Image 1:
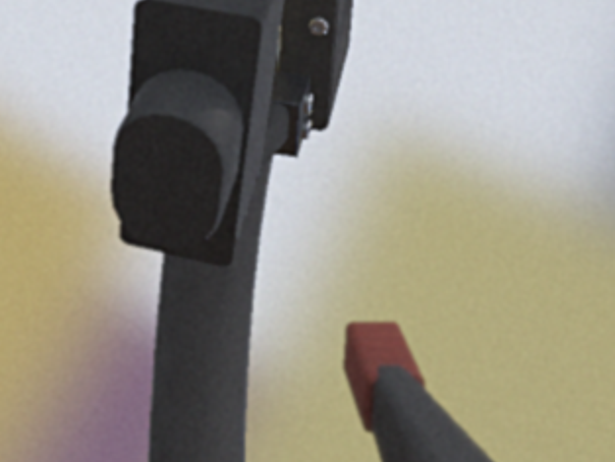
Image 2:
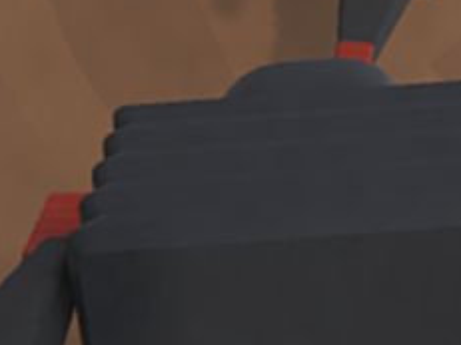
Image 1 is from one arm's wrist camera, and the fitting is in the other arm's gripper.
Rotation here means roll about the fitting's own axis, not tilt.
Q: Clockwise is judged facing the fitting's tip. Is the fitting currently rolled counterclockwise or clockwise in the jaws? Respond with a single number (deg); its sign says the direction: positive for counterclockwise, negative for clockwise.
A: -4.5

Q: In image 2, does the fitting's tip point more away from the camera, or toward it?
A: away

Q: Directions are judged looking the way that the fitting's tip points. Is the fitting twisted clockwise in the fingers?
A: no

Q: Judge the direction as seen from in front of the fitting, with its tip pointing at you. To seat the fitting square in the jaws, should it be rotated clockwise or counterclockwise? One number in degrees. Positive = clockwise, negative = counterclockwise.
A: -4.5
